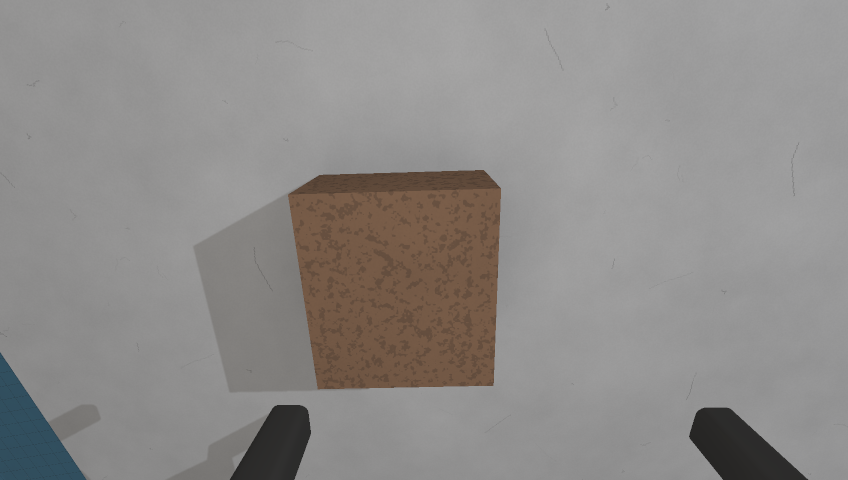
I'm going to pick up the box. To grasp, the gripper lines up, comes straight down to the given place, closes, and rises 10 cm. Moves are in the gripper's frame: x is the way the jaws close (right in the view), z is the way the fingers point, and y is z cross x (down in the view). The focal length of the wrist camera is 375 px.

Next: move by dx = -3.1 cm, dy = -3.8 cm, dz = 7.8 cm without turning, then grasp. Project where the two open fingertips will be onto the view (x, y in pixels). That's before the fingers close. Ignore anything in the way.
(281, 205) and (515, 205)

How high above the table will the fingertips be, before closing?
2.1 cm

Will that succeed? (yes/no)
yes
